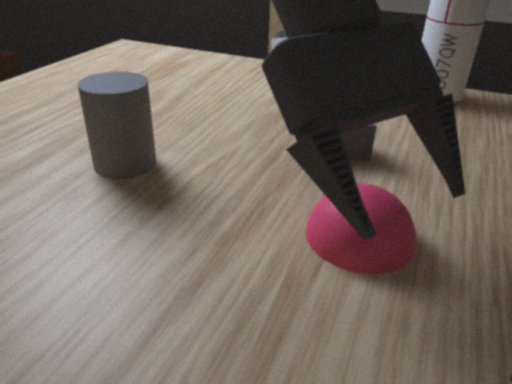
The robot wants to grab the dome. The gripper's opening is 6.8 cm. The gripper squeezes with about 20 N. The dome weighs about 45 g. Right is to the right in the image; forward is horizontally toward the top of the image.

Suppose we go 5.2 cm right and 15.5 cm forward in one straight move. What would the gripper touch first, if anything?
The dome
